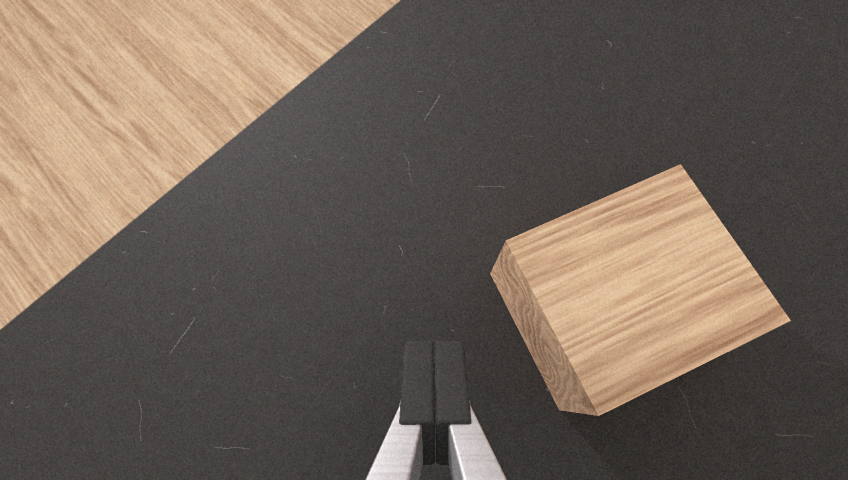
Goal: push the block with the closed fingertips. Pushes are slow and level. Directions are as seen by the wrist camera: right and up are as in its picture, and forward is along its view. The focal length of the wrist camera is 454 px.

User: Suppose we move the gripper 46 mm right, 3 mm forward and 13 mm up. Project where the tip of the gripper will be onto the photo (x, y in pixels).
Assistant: (568, 319)

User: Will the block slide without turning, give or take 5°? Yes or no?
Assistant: Yes
